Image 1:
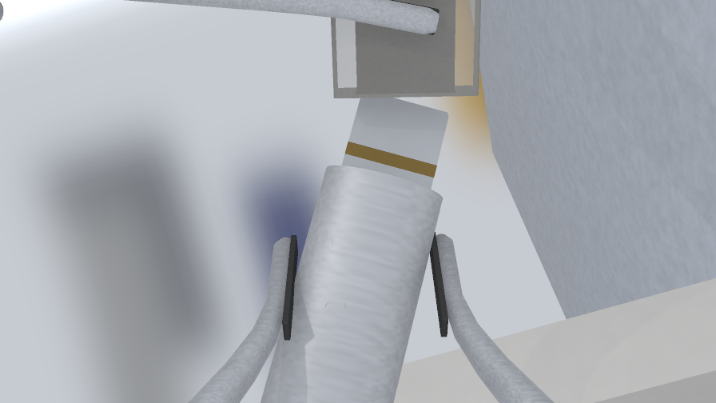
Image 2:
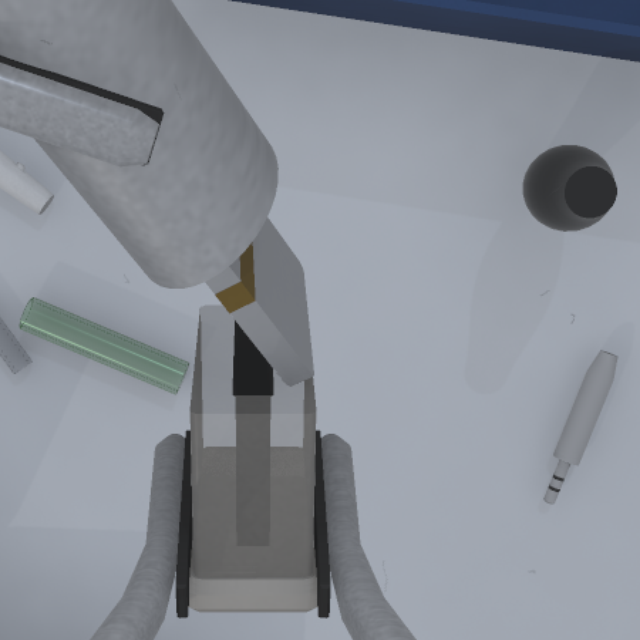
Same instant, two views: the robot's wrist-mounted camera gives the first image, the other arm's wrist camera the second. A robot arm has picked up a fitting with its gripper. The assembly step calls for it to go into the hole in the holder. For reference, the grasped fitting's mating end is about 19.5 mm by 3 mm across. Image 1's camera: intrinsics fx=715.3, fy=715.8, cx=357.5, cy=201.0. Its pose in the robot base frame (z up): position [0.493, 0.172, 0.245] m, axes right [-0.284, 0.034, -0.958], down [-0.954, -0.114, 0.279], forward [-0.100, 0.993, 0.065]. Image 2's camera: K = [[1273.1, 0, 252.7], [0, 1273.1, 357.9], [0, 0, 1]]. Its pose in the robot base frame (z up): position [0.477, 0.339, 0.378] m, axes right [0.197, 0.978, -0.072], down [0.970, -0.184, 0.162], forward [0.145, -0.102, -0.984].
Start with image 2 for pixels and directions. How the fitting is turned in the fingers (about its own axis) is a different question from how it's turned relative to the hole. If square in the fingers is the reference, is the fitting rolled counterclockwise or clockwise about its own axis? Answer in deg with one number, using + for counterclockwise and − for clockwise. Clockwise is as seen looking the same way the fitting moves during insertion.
-4
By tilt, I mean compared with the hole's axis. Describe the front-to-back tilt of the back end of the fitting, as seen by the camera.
Leaning toward the camera
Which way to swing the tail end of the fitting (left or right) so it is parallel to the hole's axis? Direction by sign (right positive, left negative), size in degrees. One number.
31
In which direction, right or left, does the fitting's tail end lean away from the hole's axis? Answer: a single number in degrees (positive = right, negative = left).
-31
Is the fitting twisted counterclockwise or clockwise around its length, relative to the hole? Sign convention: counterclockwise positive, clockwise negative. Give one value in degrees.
-3
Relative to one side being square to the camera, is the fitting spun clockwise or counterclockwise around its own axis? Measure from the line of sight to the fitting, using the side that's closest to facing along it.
clockwise
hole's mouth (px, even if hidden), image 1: [405, 91]
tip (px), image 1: [405, 103]
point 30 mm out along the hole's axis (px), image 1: [406, 225]
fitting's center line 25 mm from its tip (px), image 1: [377, 211]
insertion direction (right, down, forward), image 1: [-0.03, -0.95, -0.32]
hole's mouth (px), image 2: [253, 354]
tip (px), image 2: [297, 325]
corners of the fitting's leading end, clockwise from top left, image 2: [282, 280], [303, 270], [314, 375], [290, 386]
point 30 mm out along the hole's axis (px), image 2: [253, 85]
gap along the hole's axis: 3 mm
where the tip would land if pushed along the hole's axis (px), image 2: [297, 354]
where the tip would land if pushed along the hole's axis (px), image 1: [405, 87]
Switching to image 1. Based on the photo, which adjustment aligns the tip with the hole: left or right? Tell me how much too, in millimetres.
0 mm
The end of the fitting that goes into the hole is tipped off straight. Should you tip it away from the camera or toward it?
toward
